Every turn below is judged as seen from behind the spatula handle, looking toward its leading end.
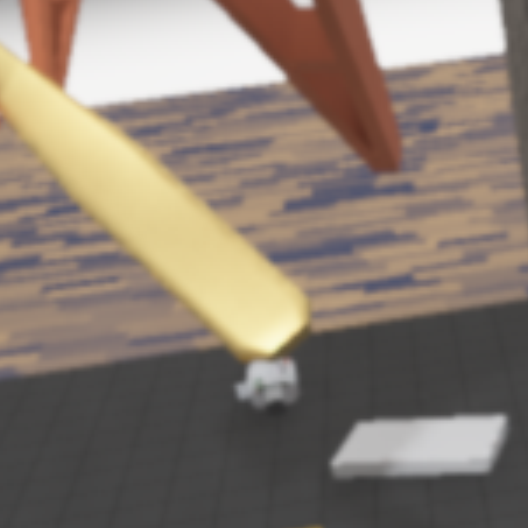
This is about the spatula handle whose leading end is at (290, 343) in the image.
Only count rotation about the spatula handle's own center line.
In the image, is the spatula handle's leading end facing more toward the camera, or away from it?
toward

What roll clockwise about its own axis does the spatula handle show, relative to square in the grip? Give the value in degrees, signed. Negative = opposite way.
+29
